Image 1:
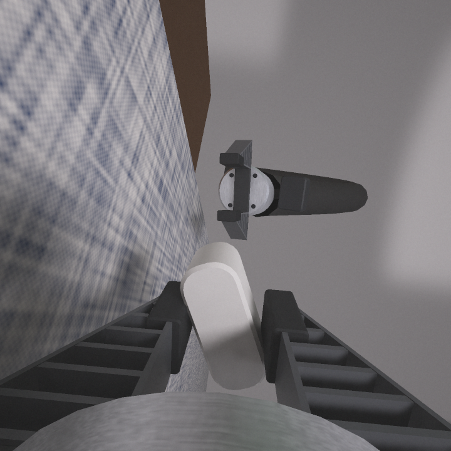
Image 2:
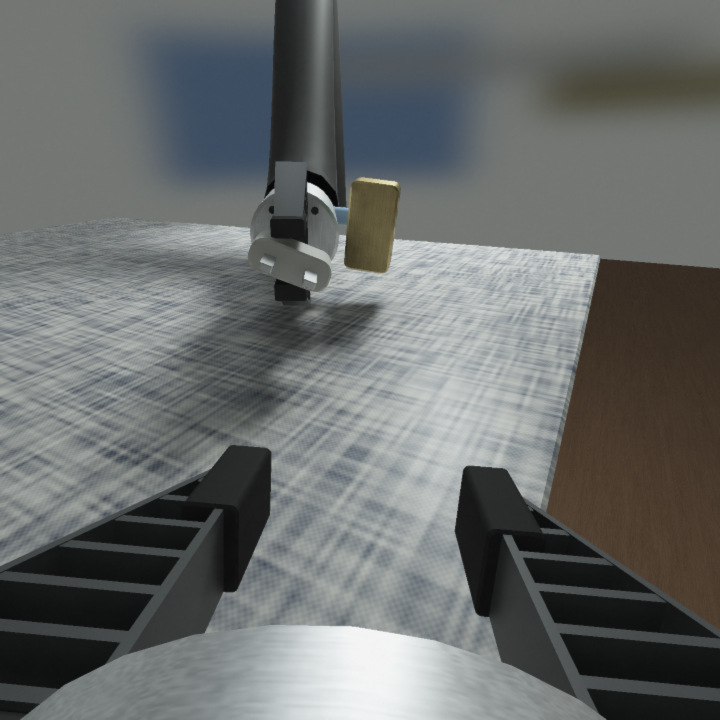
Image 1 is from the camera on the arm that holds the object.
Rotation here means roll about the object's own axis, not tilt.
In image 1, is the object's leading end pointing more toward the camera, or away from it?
Away
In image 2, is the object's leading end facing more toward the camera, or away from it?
Toward
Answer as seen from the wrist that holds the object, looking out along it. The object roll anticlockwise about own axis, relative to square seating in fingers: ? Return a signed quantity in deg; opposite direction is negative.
21
